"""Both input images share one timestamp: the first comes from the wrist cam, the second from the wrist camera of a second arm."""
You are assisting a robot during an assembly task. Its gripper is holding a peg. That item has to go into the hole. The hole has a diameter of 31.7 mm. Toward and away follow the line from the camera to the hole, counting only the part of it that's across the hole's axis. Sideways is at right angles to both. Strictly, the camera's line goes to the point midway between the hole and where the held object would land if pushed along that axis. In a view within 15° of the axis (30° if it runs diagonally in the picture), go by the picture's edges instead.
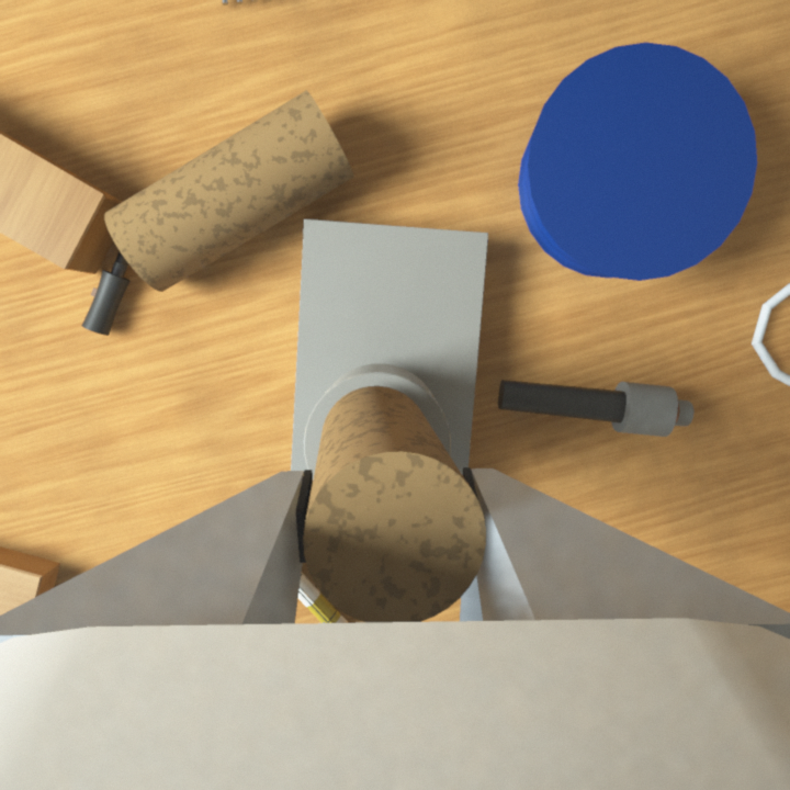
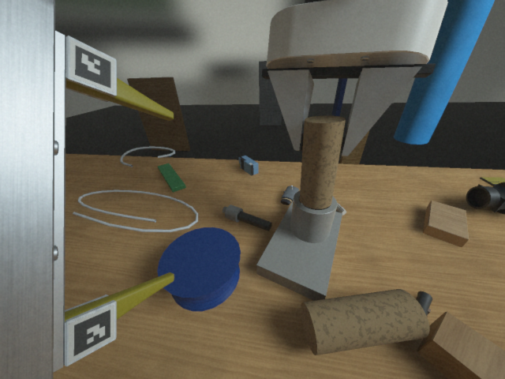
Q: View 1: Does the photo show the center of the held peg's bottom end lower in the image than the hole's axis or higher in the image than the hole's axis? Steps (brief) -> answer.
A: Tip at [375, 438], hole at [377, 445]
Gap along the axis ≈ 2.0 mm
Pushed straight in, it lands at [375, 437]
Its miss has a component of 8.4 px toward the top of the picture
Scale that way ≈ 3.42 px/mm
Offset = 8.4 / 3.42 = 2.5 mm
So: Higher

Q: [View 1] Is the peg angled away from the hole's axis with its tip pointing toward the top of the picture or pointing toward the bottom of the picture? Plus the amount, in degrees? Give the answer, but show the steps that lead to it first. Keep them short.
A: Tip at [375, 438]
50 mm back along its center line: [386, 492]
If it were straight, that would be at [371, 482]
The difference has a component of 10.3 px toward the bottom of the picture
At about 4.72 px/mm, that's 10.3 / 4.72 = 2.2 mm
Its rear end leans asin(2.2 / 50) = 3° that way, so its tip points toward the top of the picture
So: 3 degrees up
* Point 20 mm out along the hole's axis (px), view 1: [376, 460]
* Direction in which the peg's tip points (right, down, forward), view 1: [-0.07, -0.15, 0.99]
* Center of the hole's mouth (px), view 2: [314, 199]
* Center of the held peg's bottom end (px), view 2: [315, 199]
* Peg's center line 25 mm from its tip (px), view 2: [317, 177]
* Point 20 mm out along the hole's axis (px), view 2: [317, 183]
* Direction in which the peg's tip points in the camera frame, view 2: [0.07, 0.86, 0.50]
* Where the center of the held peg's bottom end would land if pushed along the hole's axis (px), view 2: [314, 201]
